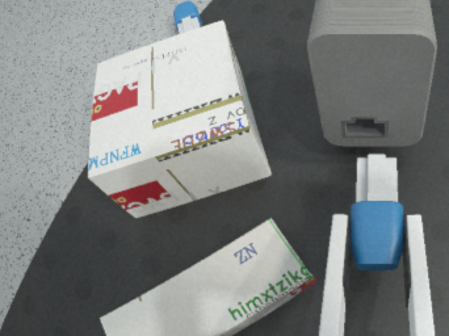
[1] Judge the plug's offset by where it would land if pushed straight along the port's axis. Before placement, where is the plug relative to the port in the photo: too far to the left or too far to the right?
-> It's too far to the right.
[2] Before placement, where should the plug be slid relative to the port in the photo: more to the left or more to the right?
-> It should be slid more to the left.
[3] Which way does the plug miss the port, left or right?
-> right
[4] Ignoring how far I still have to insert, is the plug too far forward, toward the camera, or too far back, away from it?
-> It's too far back.
